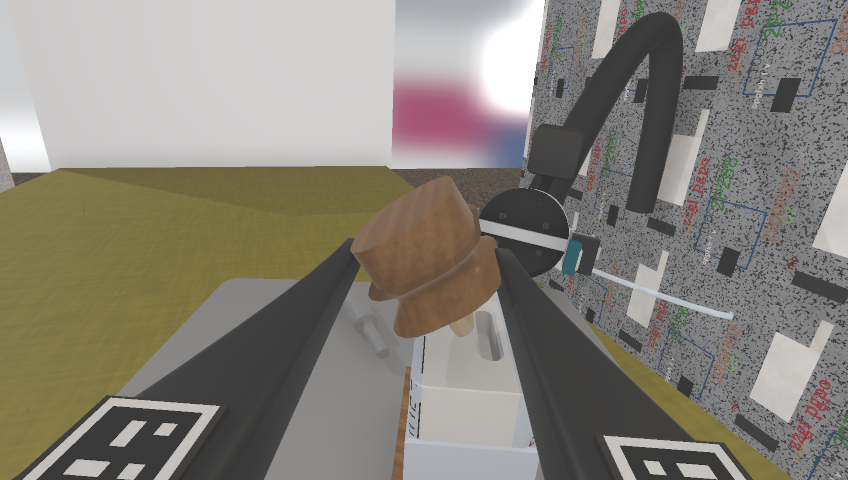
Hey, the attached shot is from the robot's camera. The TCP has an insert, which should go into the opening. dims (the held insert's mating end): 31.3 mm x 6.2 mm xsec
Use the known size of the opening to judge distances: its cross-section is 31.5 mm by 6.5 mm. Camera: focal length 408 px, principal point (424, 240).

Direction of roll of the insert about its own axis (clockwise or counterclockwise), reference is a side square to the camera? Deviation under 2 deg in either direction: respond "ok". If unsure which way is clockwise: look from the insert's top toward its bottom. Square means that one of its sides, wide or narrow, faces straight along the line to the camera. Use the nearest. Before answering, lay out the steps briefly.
Across its bottom, its midline runs from (456, 311) to (472, 304)
Square to the camera, that would run from (456, 312) to (471, 302)
So it's rolled about 16° clockwise
Answer: Clockwise
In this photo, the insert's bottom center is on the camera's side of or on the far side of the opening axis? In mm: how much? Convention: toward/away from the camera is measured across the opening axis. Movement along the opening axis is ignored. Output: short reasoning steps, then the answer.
Bottom at (464, 307), opening at (487, 331)
Gap along the axis ≈ 12.3 mm
Pushed straight in, it lands at (461, 339)
Its miss has a component of 12.5 px towards the camera
Scale that way ≈ 1.61 px/mm
Offset = 12.5 / 1.61 = 7.8 mm
Answer: 7.8 mm to the camera's side
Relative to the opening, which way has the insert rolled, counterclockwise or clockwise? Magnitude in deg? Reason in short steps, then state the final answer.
Across its bottom, its midline runs from (456, 311) to (472, 304)
Matched to the opening, that would run from (456, 311) to (472, 303)
So it's rolled about 2° clockwise
Answer: 2 deg clockwise
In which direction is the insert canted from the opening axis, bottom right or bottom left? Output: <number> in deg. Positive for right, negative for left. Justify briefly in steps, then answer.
Bottom at (464, 307)
30 mm back along its center line: (416, 233)
If it were straight, that would be at (473, 220)
The difference has a component of 54.2 px left
At about 3.3 px/mm, that's 54.2 / 3.3 = 16.4 mm
Its top leans asin(16.4 / 30) = 33° that way, so its bottom points right
Answer: +33
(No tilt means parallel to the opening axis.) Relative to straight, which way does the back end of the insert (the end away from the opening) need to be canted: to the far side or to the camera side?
Far side
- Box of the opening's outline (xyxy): [474, 308, 502, 359]
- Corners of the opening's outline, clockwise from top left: (474, 308), (491, 309), (502, 359), (481, 357)
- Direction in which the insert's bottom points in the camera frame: [0.51, 0.80, 0.31]
